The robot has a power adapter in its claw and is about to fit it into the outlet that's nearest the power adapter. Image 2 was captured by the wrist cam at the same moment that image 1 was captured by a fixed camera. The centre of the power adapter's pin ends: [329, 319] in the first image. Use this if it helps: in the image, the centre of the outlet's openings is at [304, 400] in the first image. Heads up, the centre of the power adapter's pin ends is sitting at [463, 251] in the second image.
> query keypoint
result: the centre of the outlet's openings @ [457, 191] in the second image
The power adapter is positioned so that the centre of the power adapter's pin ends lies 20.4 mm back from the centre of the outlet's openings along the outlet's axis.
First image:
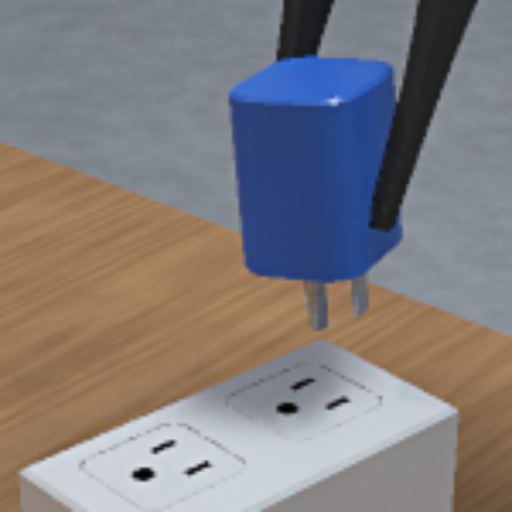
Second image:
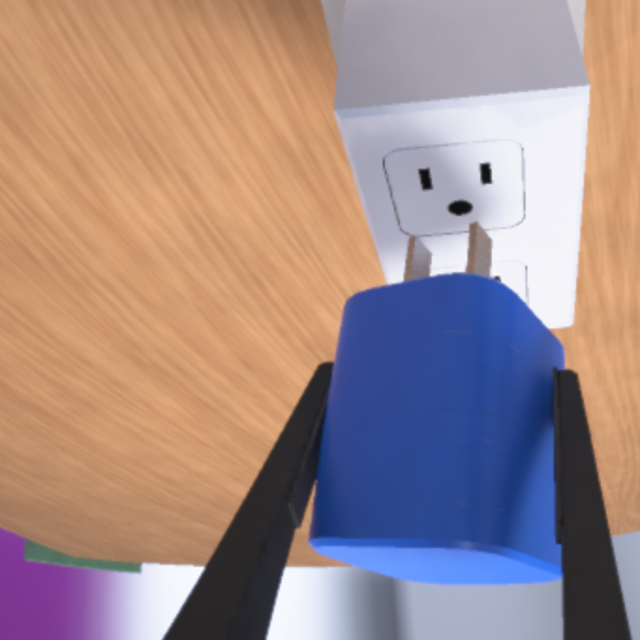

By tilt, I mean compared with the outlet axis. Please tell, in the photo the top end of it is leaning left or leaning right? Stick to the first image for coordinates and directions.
left
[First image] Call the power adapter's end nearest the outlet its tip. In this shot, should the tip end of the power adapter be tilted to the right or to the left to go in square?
It should be tilted to the left.
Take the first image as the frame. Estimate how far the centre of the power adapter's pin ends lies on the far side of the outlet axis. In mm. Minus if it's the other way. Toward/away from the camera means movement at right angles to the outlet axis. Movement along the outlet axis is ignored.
+4.8
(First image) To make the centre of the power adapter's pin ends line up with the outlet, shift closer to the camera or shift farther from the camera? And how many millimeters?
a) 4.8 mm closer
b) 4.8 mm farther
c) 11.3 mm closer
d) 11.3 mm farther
a
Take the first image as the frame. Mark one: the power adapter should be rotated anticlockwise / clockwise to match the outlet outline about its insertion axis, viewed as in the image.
clockwise
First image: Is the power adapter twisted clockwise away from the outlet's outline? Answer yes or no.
No
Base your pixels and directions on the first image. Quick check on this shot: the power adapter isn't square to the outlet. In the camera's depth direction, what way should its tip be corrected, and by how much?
Away from the camera, 6°
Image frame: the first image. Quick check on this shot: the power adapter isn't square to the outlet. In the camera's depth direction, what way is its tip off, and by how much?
Toward the camera, 6°
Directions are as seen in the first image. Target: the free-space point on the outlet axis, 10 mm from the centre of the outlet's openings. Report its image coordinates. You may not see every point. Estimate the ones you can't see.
[305, 365]
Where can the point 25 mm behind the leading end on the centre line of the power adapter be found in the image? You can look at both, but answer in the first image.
[322, 221]
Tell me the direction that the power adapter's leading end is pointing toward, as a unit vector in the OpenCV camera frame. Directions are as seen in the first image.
[0.06, 0.88, 0.47]
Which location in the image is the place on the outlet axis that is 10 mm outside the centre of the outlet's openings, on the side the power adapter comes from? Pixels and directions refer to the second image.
[460, 229]
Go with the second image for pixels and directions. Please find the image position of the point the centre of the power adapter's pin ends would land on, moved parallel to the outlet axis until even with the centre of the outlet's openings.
[456, 169]
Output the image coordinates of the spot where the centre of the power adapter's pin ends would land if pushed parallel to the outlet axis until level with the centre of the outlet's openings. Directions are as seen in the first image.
[327, 391]
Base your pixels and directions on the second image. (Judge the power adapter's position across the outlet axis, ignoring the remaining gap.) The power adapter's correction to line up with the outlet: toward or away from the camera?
Away
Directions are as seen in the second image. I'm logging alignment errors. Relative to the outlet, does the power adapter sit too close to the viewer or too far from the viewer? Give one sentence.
It sits too close to the viewer.
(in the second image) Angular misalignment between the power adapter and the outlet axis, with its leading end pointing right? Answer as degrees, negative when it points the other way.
+8
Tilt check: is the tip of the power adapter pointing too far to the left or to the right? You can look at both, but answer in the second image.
right
